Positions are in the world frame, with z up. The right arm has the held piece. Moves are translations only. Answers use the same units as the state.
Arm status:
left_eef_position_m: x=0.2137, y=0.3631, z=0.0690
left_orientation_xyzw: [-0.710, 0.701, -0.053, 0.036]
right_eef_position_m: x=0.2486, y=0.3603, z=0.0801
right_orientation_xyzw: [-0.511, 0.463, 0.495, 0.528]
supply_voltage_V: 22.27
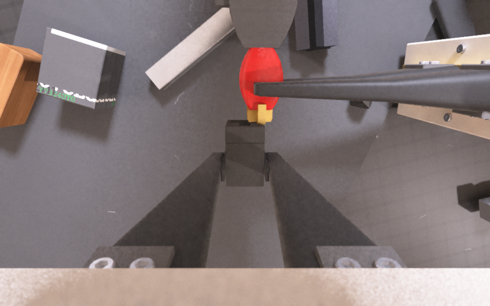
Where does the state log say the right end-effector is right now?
x=0.2486, y=0.3603, z=0.0801
